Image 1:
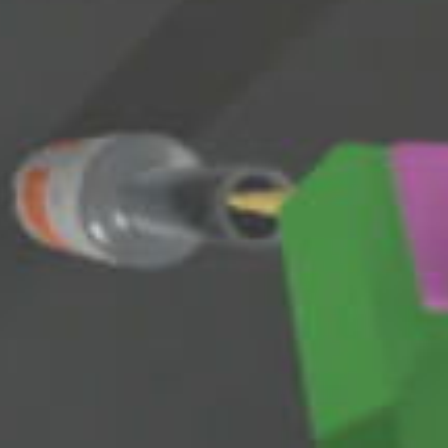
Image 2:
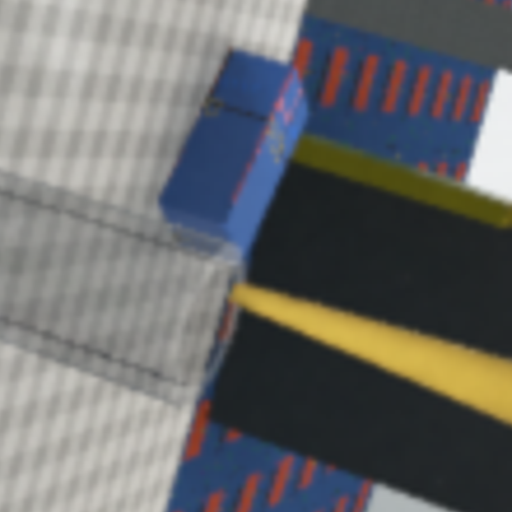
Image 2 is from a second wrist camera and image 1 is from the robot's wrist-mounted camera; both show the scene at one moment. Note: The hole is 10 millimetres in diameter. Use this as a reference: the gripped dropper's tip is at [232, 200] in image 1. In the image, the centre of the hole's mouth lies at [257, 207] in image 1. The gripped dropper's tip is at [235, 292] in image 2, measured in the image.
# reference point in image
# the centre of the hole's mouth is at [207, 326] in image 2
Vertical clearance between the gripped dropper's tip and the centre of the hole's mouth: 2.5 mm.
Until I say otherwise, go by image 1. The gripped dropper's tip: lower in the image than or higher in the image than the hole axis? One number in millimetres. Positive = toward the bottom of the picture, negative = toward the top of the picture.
-0.8
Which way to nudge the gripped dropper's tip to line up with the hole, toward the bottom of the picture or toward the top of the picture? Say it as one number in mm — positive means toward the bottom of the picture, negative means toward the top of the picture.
0.8
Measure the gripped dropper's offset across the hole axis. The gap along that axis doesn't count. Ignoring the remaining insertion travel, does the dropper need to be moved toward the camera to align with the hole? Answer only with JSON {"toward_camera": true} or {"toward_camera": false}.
{"toward_camera": false}
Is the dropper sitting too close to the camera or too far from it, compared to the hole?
Too close
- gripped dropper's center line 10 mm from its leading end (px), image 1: [261, 201]
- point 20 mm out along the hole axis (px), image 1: [318, 210]
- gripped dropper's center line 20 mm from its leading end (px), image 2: [487, 382]
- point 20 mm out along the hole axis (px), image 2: [449, 412]
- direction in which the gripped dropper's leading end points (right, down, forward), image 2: [-0.86, -0.35, 0.37]
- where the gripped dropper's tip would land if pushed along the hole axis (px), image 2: [205, 282]
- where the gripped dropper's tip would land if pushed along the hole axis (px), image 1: [226, 200]
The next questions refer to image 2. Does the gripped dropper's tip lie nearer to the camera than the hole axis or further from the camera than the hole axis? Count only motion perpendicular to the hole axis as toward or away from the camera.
nearer
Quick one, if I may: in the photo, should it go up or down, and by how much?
Down, 3.1 mm
